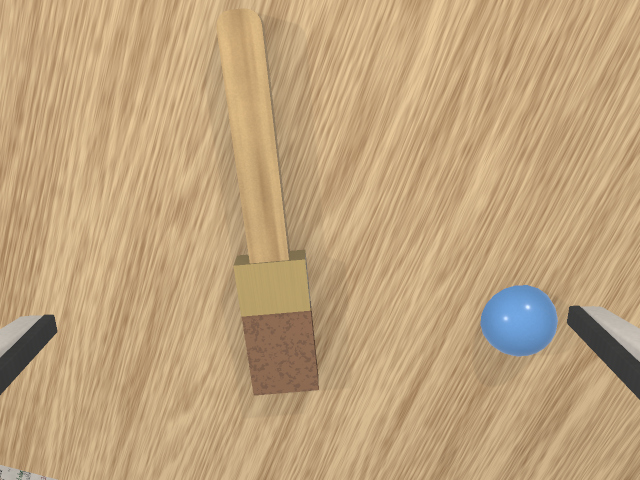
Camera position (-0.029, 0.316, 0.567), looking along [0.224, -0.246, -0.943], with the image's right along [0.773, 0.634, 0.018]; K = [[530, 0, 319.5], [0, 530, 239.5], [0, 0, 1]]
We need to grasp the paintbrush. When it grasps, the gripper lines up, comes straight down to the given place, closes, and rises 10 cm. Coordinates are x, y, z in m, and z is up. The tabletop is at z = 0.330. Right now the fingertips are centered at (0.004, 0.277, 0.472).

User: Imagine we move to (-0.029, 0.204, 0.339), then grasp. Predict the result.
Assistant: A finger hits the paintbrush on the way in.

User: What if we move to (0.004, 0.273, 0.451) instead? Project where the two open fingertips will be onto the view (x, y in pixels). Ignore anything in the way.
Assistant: (88, 291) and (515, 284)
